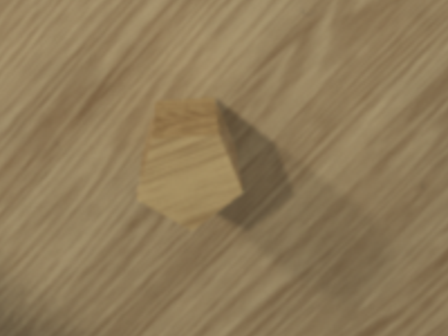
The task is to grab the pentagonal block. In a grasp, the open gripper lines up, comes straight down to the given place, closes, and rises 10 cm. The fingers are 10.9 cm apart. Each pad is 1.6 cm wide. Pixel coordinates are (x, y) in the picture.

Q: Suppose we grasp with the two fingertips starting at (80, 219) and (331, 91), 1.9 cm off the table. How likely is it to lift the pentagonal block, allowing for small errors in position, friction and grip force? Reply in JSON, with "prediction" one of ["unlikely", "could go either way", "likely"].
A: {"prediction": "likely"}
